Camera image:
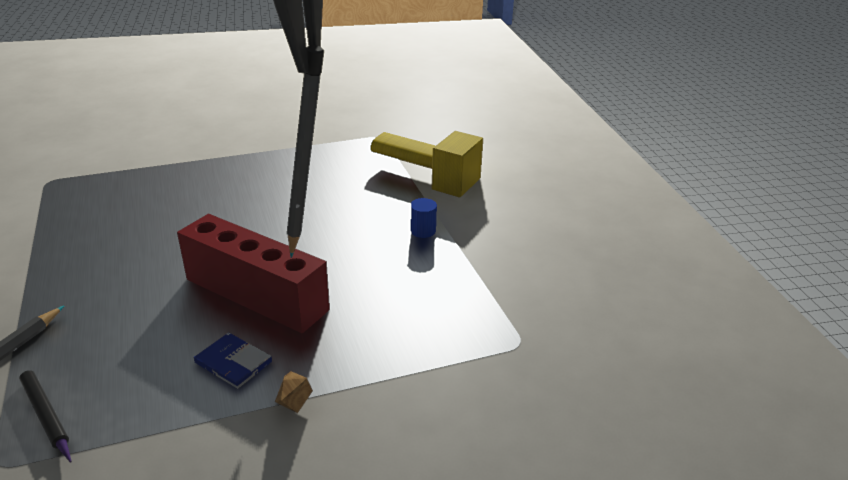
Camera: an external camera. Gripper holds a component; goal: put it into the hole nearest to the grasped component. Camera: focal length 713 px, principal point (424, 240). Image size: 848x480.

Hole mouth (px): (294, 264)
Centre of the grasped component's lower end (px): (291, 257)
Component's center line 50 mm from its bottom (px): (298, 192)
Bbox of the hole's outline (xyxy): [285, 259, 304, 270]
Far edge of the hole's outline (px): (294, 259)
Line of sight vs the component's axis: 53 deg
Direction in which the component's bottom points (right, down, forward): [-0.19, 0.81, 0.55]
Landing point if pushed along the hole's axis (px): (292, 269)

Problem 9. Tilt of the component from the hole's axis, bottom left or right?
Left

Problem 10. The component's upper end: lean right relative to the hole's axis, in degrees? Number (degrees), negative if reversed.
10

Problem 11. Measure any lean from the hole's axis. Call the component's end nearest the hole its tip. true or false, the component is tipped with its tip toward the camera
false

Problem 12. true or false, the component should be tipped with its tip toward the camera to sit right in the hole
true

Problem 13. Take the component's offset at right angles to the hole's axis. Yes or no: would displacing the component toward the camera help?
No

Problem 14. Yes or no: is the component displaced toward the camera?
Yes
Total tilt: 10 deg
